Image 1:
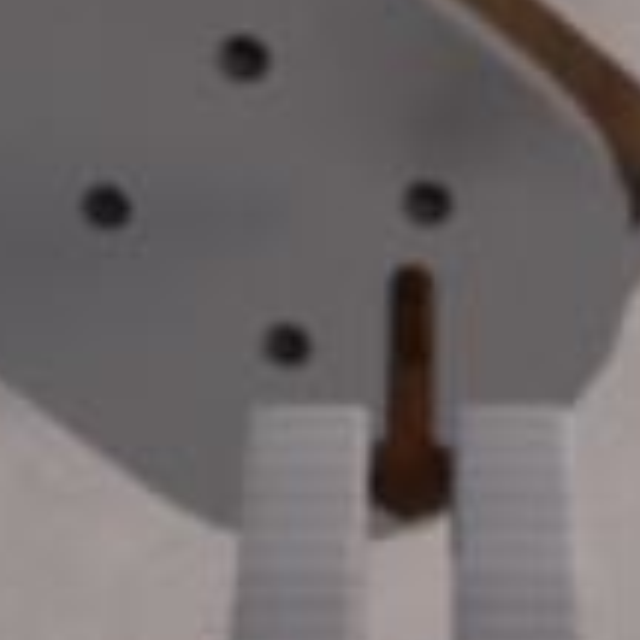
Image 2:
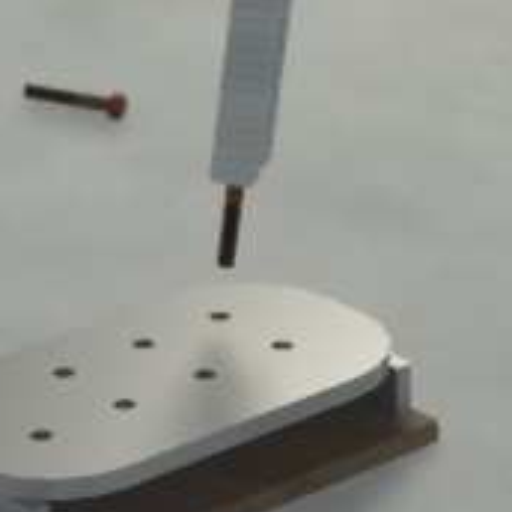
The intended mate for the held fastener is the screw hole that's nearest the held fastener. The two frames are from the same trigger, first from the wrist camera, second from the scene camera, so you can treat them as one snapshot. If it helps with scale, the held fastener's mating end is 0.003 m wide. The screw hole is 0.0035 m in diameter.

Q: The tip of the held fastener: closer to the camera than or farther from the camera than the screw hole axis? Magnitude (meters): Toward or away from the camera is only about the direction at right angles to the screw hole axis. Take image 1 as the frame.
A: Farther, 0.0010 m
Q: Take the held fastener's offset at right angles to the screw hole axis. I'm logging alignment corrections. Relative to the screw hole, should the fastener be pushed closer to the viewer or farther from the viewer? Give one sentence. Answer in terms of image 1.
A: It should be pushed closer to the viewer.
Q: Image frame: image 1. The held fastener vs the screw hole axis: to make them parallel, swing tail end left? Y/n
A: Yes
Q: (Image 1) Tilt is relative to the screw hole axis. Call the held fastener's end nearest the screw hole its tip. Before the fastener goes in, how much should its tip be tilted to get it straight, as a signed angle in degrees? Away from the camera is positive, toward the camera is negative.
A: +5°
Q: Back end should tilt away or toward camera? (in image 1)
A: toward
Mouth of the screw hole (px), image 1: (427, 204)
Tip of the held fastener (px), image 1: (411, 281)
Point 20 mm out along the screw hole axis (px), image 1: (391, 355)
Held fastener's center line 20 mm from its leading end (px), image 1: (409, 483)
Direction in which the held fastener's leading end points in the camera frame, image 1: [-0.02, -0.51, 0.86]
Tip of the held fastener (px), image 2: (225, 265)
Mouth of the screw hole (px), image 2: (219, 316)
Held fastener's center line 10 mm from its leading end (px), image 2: (232, 206)
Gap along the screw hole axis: 0.0089 m
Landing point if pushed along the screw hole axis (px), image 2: (226, 316)
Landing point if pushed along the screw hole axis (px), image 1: (426, 218)
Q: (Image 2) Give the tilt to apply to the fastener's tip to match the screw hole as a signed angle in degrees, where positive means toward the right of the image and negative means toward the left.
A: +8°
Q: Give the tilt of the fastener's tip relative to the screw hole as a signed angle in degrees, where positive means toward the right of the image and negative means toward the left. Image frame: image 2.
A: -8°
